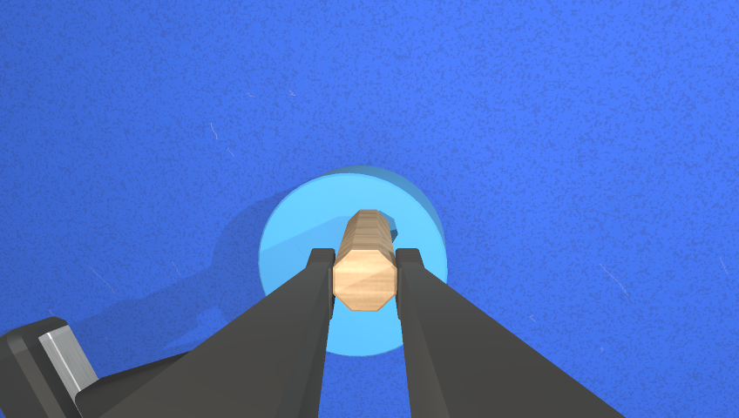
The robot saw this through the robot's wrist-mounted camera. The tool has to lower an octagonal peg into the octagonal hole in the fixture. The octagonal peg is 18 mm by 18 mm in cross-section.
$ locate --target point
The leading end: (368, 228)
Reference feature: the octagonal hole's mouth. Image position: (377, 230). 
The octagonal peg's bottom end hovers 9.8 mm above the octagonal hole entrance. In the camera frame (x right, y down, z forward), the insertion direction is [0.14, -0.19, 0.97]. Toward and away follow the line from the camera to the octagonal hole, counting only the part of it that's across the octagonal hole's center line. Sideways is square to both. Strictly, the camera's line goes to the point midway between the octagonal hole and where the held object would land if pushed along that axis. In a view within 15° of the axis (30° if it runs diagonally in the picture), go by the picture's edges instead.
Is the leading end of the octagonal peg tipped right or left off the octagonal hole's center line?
left

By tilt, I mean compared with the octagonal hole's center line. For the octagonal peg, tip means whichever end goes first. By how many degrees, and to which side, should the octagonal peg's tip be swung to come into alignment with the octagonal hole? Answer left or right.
5 degrees, right

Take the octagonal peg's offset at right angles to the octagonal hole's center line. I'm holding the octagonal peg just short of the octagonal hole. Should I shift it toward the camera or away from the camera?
I should shift it away from the camera.

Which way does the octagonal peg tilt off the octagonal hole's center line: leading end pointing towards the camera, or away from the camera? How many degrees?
6 deg away

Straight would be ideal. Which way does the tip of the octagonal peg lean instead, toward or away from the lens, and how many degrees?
Away from the lens, 6°

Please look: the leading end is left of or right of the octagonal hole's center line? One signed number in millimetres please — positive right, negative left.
-4.0

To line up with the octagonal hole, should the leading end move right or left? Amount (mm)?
4.0 mm right

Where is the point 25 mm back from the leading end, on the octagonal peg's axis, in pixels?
(367, 241)

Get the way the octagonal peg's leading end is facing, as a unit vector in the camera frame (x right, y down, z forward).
[0.02, -0.15, 0.99]

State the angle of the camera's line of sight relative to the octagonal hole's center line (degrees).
16

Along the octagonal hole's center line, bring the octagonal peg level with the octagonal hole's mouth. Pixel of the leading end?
(371, 223)
